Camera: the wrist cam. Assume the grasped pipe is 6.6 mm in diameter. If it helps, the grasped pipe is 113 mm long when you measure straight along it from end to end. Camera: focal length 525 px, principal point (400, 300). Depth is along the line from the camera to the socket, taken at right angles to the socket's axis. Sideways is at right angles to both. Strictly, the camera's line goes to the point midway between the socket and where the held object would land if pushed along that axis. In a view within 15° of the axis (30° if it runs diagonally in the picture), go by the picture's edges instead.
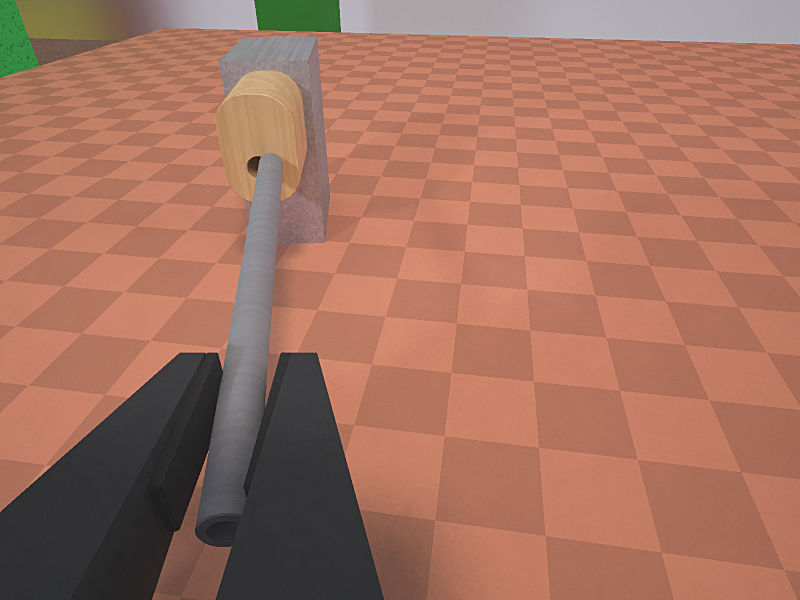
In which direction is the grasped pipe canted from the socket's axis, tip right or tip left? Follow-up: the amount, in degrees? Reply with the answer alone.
5° left

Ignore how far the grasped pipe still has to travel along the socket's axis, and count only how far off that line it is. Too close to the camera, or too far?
Too close.

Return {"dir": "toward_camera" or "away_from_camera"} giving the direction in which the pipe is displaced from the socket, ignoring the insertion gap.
{"dir": "toward_camera"}

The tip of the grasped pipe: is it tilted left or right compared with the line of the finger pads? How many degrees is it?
9° left
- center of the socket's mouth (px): (259, 168)
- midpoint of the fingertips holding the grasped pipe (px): (254, 372)
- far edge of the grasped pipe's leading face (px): (267, 174)
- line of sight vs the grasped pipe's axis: 21°
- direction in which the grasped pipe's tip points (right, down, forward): [-0.15, -0.57, 0.80]
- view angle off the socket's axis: 24°
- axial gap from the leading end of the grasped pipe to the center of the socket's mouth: 0.4 mm
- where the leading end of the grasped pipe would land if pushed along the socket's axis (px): (271, 163)
